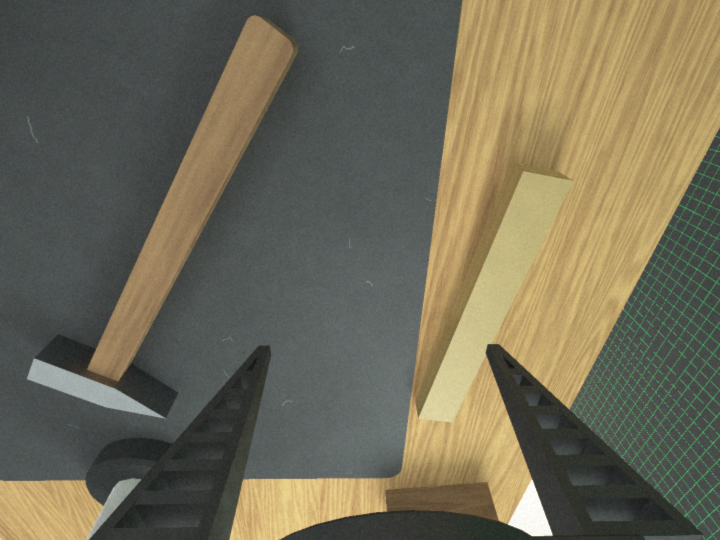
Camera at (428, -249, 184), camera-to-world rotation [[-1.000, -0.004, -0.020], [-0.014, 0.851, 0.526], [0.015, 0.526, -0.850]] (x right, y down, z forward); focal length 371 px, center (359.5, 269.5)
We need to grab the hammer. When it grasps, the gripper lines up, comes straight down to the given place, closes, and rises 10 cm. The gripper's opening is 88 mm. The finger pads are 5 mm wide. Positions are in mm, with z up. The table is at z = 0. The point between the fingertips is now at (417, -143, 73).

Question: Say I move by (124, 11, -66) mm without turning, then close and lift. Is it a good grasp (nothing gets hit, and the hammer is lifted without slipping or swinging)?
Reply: No.
